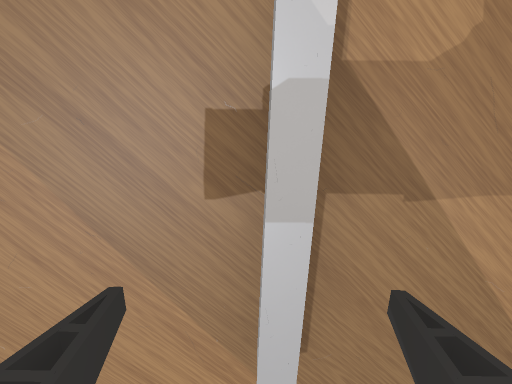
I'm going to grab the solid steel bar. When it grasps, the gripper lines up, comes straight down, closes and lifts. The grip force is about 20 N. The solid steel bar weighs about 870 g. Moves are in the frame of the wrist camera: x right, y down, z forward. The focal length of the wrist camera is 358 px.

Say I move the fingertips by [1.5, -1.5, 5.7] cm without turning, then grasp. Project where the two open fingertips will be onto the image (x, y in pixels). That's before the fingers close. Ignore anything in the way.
[193, 236] and [376, 238]

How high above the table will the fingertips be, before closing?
1.1 cm

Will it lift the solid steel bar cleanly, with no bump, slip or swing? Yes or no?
Yes
